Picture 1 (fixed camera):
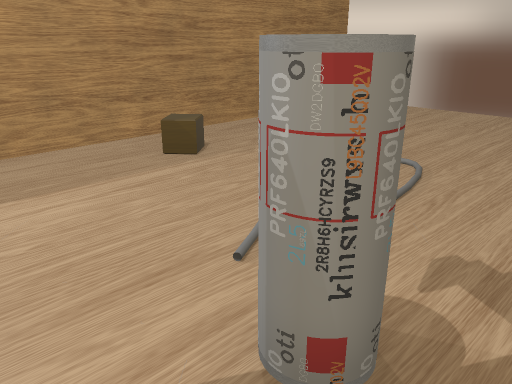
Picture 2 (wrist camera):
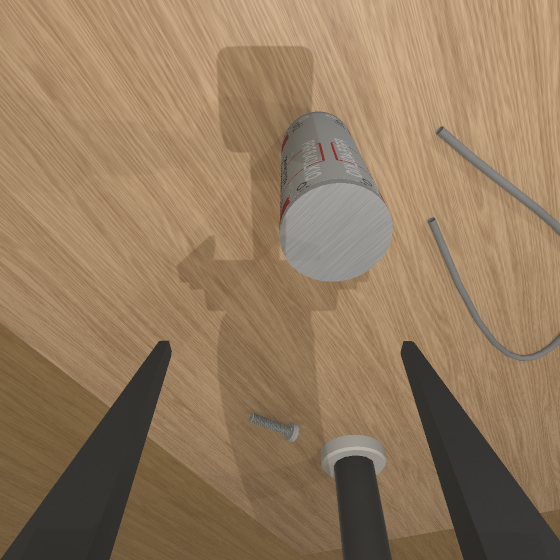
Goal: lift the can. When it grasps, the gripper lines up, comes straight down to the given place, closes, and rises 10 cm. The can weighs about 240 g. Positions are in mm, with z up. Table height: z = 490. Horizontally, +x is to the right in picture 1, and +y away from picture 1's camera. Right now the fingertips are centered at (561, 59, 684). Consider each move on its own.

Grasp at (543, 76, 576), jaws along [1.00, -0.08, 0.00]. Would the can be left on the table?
No

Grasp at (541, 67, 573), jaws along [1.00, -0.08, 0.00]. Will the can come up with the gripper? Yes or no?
Yes

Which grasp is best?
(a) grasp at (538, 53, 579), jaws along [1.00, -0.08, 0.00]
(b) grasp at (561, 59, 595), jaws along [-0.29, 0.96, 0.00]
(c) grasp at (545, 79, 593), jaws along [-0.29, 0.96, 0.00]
(c)

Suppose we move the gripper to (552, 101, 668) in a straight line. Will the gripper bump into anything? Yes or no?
No

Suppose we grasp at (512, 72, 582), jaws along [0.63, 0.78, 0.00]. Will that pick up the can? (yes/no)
no

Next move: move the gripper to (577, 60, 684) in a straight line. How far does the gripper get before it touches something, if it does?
All the way

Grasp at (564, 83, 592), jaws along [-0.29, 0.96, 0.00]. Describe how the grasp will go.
It slips out as the fingers close.

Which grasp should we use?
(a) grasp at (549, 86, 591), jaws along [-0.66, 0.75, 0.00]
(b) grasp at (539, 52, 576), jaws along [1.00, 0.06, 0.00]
(a)

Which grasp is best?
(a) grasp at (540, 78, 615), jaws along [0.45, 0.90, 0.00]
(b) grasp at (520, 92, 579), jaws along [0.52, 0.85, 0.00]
(a)
